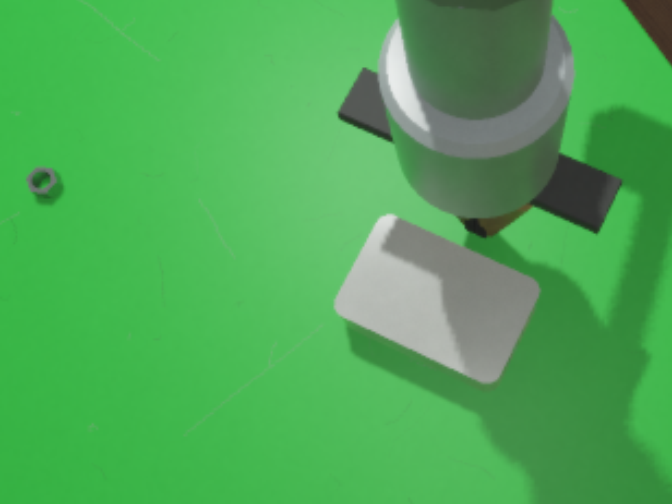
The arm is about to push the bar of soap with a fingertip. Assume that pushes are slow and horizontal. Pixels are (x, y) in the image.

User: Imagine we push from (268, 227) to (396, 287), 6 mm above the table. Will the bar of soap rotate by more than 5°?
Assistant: No.
